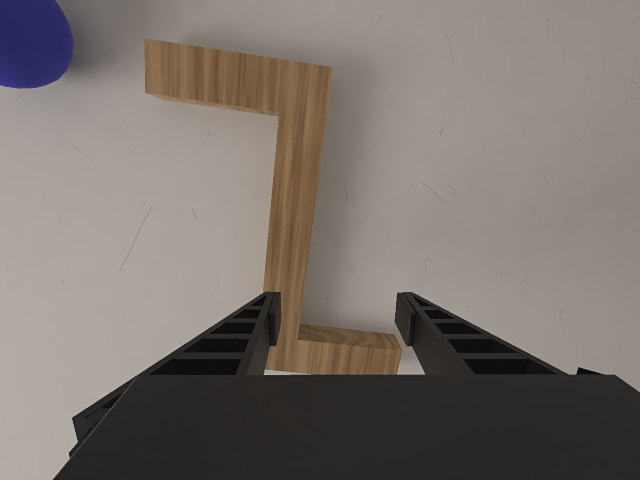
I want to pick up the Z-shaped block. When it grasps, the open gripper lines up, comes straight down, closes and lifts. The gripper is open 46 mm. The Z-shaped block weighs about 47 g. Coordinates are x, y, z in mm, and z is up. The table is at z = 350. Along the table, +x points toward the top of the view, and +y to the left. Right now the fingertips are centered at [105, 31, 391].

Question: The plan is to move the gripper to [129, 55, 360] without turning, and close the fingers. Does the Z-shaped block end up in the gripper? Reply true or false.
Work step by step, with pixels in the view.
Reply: Open fingertips: [237, 230] and [333, 231]
Their height above the table: 10 mm
Way in: clear.
The fingers overlap it by 5 mm from their tips.
Width at the pads: 20 mm
Once gripped, the pads press on it about 5° from head-on.
Weight: about 47 g
Center of mass: [290, 233], 2 mm horizontally from the middle of where it's gripped
The pads can hold that.
Answer: true

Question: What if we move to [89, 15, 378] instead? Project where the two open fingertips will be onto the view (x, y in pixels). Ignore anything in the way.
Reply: [321, 324] and [420, 324]

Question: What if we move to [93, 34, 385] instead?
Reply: [276, 324] and [382, 324]

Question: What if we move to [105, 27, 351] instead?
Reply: [296, 270] and [383, 271]

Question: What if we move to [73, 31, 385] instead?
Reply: [285, 365] and [387, 365]
